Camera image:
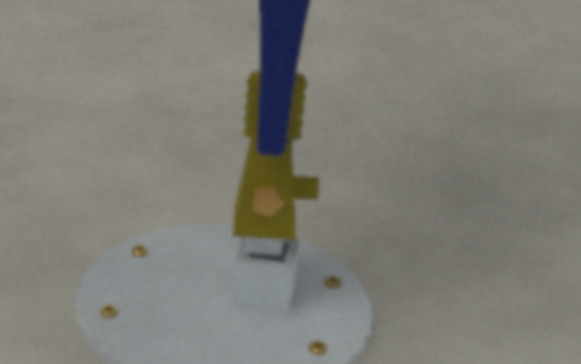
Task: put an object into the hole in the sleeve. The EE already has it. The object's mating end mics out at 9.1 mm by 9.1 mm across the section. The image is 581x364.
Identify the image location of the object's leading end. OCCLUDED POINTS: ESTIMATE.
(262, 244)

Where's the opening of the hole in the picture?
(267, 249)

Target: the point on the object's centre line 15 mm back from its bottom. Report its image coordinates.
(267, 191)

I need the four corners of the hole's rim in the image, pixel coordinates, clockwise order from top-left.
(252, 237), (289, 243), (283, 262), (245, 256)

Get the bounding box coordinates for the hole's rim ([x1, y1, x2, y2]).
[245, 237, 289, 262]

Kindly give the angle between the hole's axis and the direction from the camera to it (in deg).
58

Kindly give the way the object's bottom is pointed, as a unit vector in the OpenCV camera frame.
[0.00, 0.81, 0.58]

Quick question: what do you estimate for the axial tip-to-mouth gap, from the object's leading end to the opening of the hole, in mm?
2

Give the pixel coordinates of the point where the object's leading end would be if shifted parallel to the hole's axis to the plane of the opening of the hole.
(261, 250)

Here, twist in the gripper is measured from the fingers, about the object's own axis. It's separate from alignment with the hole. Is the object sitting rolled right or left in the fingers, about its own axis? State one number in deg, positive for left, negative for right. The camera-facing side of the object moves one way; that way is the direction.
0

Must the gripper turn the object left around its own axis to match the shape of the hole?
Yes

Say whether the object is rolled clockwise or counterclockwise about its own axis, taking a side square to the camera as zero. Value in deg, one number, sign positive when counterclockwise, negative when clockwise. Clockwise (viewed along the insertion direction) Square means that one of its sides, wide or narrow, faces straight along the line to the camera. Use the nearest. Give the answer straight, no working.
2
